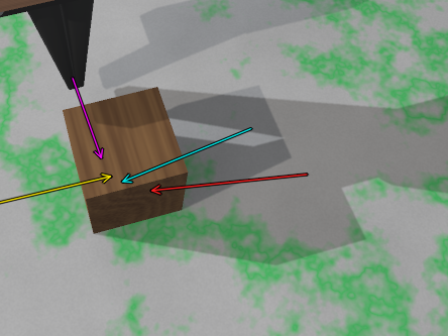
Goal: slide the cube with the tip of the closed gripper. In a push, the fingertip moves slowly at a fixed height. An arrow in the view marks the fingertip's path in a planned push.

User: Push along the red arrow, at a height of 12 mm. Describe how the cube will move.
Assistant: It slides, and turns clockwise by about 20° (seen from above).
